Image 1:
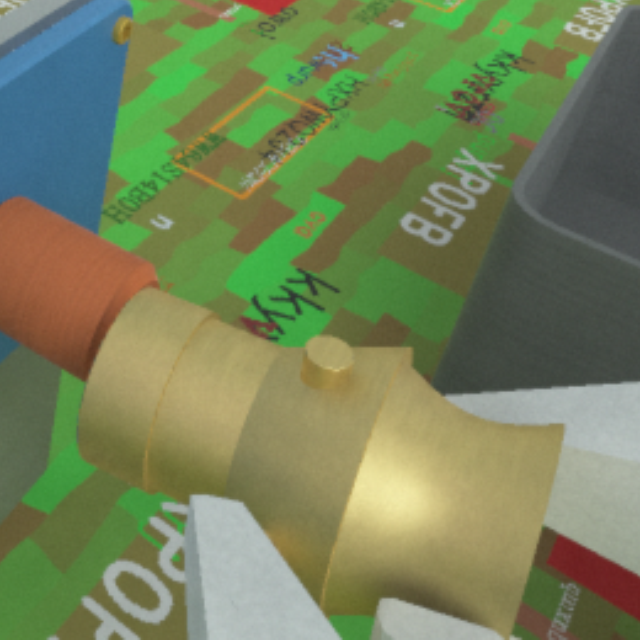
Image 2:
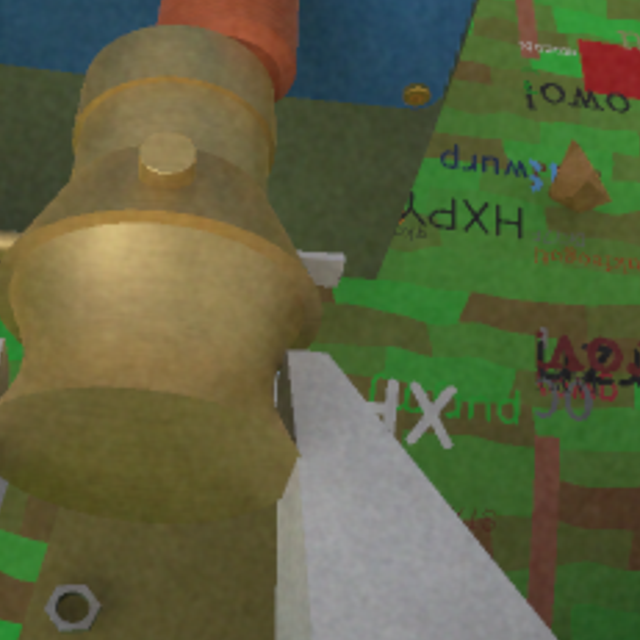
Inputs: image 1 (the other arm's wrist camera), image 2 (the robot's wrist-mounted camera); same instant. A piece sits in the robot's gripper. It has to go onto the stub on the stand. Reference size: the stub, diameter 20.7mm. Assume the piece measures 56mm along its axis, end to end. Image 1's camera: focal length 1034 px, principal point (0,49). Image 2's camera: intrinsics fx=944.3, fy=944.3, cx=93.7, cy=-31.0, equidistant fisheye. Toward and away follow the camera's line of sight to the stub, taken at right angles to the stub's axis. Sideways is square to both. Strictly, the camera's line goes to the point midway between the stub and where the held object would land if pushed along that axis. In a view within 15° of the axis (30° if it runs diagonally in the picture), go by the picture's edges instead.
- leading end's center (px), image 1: (120,373)
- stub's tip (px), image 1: (132,330)
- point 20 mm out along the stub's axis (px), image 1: (253,398)
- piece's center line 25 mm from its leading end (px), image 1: (282,446)
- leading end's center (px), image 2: (178,97)
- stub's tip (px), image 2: (221,77)
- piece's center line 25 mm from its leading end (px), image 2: (164,237)
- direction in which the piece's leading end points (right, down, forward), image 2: [0.14, -0.58, 0.80]
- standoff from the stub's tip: 1.8 mm
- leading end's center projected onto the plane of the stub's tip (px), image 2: (180,88)
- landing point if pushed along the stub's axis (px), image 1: (110,366)
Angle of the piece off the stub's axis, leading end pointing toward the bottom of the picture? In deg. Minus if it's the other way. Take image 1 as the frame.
5.9
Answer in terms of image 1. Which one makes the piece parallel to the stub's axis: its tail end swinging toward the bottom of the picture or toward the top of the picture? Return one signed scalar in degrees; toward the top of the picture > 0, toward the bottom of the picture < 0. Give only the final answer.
-5.9
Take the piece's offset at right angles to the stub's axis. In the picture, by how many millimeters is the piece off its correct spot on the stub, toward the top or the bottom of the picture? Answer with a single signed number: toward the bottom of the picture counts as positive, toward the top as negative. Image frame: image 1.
+6.4 mm
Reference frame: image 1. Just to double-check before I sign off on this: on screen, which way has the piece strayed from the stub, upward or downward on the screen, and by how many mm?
Downward, 6.4 mm
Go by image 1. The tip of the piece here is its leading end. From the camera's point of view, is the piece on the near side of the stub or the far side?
The near side.
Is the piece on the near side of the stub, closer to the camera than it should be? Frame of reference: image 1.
Yes
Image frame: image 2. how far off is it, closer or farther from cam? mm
farther, 3.4 mm
